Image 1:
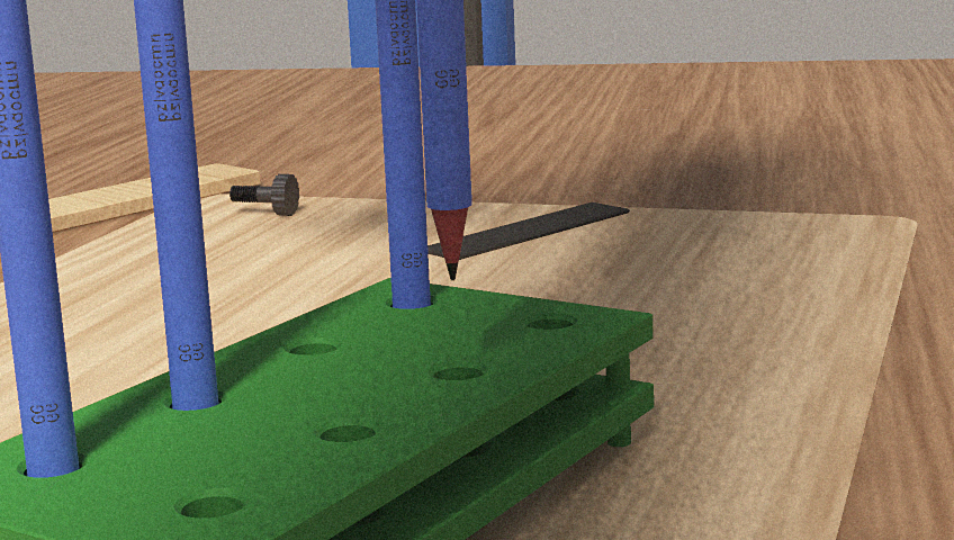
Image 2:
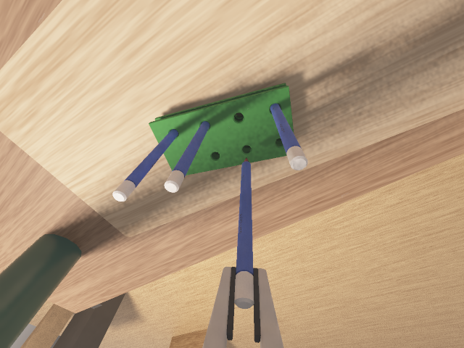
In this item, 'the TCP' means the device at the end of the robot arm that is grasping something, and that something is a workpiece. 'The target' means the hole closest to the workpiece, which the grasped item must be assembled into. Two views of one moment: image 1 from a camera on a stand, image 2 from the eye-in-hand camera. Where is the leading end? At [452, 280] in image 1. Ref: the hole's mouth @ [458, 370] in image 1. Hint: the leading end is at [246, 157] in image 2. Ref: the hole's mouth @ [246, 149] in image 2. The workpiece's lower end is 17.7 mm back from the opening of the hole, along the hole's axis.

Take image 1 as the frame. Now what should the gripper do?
It's lined up and straight, so guide it straight in.
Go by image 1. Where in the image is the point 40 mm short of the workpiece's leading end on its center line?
[442, 63]
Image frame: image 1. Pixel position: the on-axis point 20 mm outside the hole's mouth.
[453, 267]
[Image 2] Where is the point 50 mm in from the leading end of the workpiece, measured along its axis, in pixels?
[245, 189]
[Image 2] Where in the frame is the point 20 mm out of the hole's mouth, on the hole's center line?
[246, 158]
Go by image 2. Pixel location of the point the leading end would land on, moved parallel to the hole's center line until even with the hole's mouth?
[246, 149]
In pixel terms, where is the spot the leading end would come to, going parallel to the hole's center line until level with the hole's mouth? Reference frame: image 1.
[457, 370]
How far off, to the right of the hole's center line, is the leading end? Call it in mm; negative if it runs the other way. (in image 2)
-0.3
